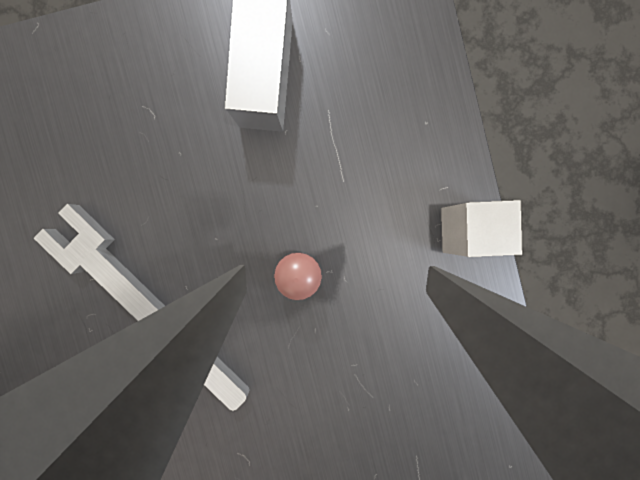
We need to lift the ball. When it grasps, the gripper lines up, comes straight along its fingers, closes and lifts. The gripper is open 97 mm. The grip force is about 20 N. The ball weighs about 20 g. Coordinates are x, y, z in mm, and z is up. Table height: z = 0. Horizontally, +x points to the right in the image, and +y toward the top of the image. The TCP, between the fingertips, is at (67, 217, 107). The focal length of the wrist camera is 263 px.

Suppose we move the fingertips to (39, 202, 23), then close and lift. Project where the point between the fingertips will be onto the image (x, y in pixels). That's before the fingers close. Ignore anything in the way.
(297, 278)

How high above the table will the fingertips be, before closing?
23 mm

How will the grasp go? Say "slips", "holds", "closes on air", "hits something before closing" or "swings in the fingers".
holds
